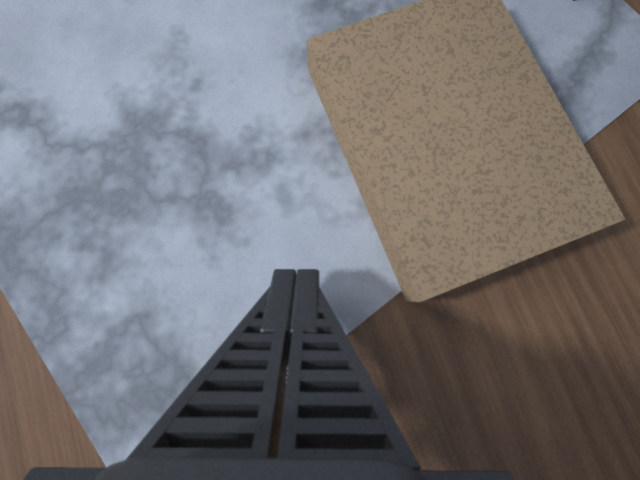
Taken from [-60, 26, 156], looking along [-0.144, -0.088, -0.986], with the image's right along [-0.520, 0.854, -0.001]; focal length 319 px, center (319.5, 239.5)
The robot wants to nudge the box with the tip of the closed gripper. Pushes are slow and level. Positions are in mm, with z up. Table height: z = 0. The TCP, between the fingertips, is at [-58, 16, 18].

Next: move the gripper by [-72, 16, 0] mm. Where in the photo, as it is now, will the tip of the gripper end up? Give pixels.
[410, 167]

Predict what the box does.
It slides along with almost no turn.
